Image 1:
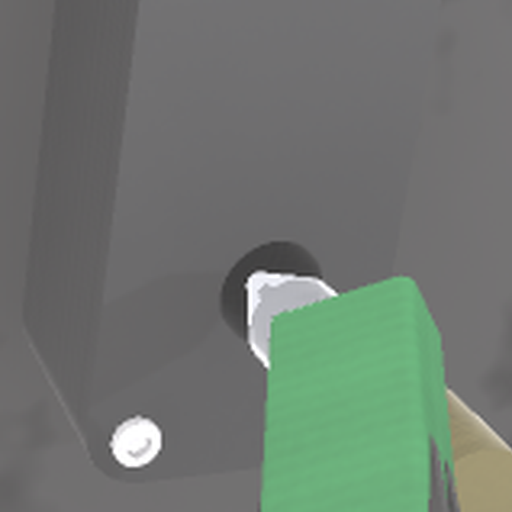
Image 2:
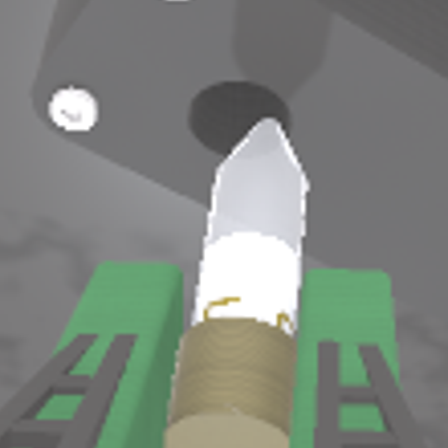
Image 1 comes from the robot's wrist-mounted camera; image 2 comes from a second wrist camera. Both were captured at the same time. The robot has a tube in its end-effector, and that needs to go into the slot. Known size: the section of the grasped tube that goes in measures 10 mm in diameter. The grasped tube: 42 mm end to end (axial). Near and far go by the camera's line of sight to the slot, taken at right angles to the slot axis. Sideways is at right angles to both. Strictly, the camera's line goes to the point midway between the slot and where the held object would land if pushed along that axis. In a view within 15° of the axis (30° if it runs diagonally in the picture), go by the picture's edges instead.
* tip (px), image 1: (257, 283)
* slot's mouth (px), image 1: (271, 292)
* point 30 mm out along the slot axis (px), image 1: (402, 435)
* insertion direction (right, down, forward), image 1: [-0.43, -0.30, 0.85]
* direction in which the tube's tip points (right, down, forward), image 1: [-0.45, -0.31, 0.83]
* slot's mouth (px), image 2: (239, 120)
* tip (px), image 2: (268, 126)
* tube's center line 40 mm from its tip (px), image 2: (231, 425)
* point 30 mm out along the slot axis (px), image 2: (217, 326)
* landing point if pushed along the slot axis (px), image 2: (269, 114)
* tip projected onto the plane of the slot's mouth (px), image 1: (250, 275)

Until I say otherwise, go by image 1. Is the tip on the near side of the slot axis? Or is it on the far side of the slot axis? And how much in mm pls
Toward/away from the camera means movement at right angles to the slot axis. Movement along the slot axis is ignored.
near side, 3.6 mm

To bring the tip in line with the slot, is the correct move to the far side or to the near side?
far side

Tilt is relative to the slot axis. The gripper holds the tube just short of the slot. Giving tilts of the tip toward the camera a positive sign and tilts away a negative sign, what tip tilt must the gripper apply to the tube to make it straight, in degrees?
-1.7°

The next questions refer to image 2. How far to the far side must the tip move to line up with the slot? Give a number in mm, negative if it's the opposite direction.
1.5

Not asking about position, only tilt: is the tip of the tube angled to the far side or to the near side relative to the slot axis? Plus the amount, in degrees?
near side, 0.9°
